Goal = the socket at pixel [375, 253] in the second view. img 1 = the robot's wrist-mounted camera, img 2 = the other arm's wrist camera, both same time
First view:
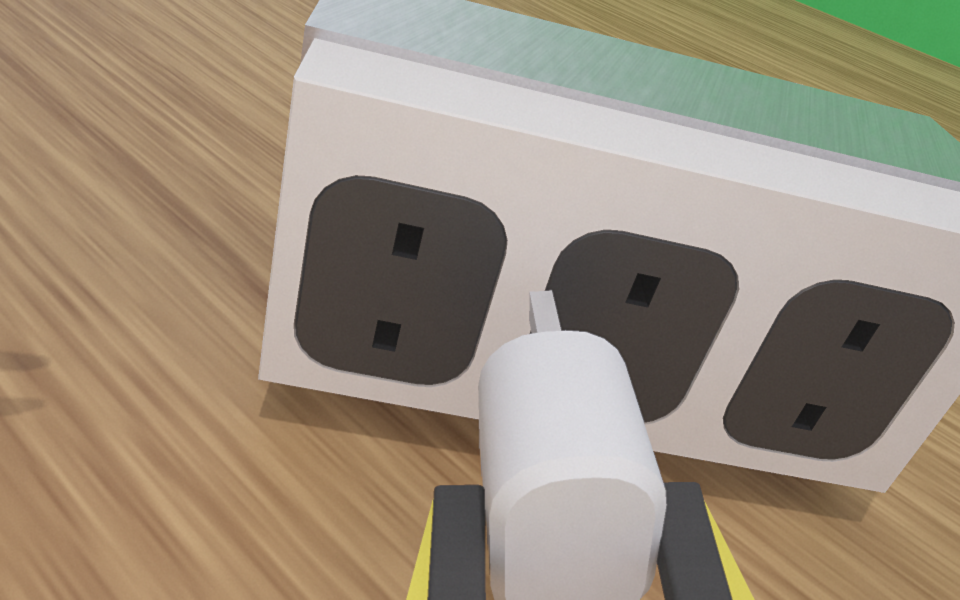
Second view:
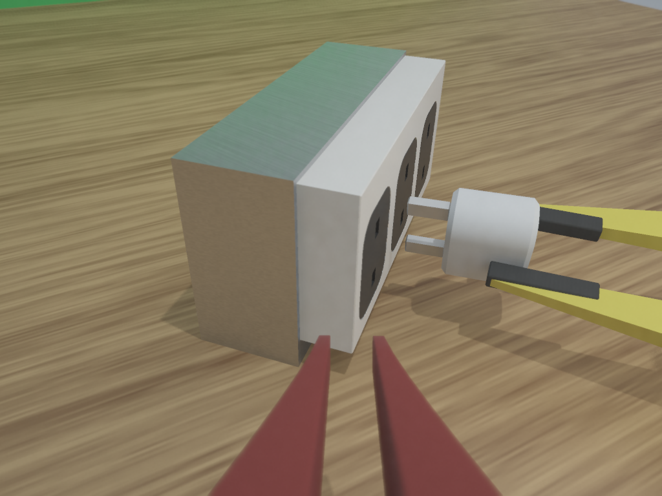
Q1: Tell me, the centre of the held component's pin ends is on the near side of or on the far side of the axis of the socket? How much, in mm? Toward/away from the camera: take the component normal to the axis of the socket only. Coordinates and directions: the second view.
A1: far side, 25 mm

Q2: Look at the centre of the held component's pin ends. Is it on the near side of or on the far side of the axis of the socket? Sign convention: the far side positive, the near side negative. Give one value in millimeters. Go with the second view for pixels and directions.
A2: +25

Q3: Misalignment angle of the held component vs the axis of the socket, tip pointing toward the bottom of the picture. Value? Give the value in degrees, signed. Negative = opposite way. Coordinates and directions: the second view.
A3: +2

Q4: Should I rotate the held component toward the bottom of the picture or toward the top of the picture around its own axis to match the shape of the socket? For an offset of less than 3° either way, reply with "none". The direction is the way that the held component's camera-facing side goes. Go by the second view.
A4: up

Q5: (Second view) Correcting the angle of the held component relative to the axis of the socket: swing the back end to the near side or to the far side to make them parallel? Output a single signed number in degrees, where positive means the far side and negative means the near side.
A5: -2

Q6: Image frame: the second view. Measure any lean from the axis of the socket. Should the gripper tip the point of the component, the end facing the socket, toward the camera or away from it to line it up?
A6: Away from it

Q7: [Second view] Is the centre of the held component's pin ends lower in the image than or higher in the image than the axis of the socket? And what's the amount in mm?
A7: higher, 13 mm

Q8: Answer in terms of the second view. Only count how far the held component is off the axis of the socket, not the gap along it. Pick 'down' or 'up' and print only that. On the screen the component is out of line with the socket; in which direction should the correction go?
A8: down
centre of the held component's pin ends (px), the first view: (538, 351)
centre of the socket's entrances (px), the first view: (396, 290)
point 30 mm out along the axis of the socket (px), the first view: (380, 397)
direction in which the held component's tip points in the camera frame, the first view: [-0.06, -0.57, 0.82]
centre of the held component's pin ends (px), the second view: (406, 224)
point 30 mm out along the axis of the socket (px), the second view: (458, 271)
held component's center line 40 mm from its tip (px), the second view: (509, 240)
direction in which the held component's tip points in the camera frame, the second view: [-0.96, -0.16, 0.23]
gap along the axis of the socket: 5 mm
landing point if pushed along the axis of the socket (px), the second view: (393, 222)
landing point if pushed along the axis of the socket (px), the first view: (537, 334)

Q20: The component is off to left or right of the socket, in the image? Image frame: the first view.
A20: Right

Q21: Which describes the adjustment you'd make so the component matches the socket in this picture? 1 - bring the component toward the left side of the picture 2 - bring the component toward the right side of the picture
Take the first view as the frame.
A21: 1
